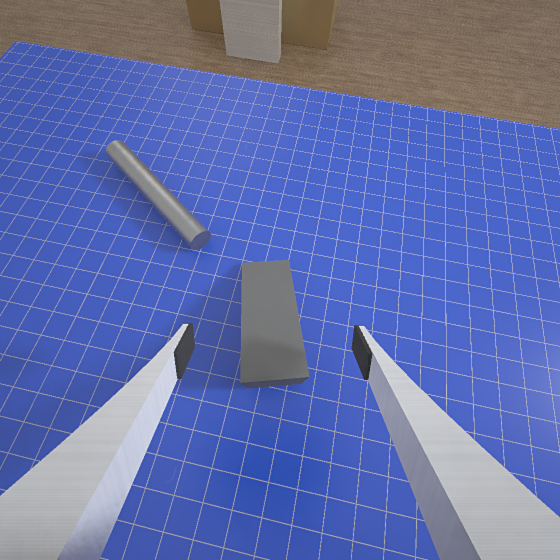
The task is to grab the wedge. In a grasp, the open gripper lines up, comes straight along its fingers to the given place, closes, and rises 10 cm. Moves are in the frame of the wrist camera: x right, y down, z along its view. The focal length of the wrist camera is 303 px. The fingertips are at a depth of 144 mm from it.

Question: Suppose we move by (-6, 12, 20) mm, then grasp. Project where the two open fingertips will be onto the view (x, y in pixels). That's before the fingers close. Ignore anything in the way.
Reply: (193, 349) and (332, 351)

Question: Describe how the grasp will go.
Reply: It's held firmly, and lifts cleanly.

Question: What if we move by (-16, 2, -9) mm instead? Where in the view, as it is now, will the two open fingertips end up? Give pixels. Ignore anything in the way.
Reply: (151, 342) and (320, 343)

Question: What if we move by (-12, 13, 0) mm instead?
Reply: (169, 362) and (327, 363)

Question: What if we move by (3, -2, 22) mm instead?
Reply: (211, 324) and (348, 325)

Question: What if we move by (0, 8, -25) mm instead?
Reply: (175, 368) and (367, 369)

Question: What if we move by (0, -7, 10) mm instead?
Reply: (199, 317) and (347, 319)

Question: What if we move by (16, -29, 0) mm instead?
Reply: (227, 272) and (385, 274)

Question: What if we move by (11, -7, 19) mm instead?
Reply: (225, 315) and (365, 317)
